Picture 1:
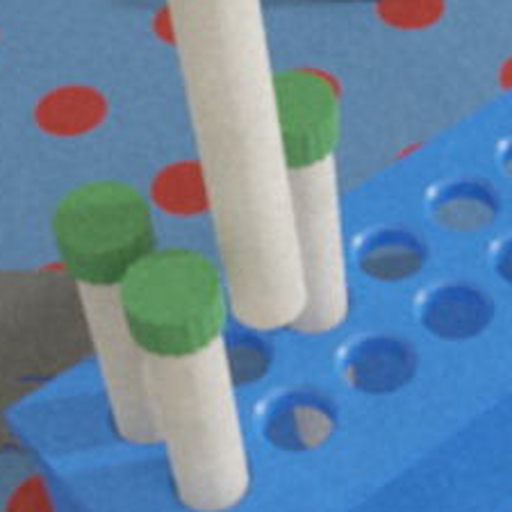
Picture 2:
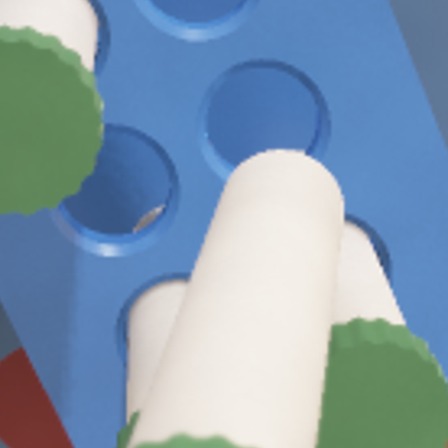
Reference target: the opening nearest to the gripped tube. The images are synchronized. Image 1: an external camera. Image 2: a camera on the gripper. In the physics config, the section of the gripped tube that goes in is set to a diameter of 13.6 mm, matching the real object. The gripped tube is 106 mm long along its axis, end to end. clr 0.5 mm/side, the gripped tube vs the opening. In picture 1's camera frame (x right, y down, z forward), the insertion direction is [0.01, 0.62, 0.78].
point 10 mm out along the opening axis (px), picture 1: (291, 388)
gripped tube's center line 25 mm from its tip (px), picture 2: (268, 269)
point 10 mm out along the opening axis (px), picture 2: (268, 142)
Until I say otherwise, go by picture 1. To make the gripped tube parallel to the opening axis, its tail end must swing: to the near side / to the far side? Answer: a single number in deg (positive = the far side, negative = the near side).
-7
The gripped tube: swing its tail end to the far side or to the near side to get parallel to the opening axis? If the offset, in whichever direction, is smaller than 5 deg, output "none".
near side
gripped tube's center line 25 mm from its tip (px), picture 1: (250, 202)
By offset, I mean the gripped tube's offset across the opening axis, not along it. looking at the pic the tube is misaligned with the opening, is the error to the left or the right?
to the left
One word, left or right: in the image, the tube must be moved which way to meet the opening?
right
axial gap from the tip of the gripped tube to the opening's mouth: 36.8 mm
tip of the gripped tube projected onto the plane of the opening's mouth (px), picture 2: (264, 142)
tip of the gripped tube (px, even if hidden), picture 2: (282, 209)
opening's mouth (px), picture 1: (295, 417)
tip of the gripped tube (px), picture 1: (269, 304)
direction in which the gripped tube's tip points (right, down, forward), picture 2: [-0.03, -0.39, 0.92]
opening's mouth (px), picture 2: (263, 127)
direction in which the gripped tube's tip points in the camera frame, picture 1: [0.06, 0.71, 0.71]
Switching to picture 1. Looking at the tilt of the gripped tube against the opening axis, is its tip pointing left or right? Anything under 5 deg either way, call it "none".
none
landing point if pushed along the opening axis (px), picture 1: (286, 420)
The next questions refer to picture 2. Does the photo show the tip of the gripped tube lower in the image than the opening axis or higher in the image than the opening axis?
lower
